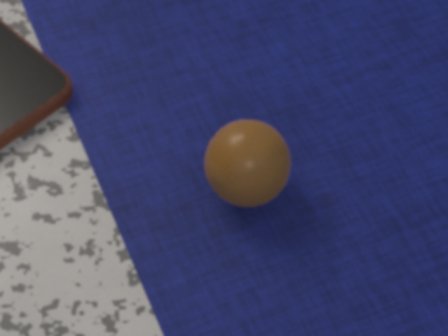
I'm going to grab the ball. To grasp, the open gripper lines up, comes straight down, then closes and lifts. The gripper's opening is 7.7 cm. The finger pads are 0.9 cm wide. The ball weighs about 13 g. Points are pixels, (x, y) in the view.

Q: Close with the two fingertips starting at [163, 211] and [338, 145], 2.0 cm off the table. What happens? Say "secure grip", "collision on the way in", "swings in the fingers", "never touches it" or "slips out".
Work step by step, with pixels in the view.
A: Way in: clear.
The fingers overlap it by 1.4 cm from their tips.
Width at the pads: 3.1 cm
Once gripped, the pads press on it about 20° from head-on.
Weight: about 13 g
Center of mass: [247, 163], 0.9 cm horizontally from the middle of where it's gripped
The pads can hold that.
Answer: secure grip
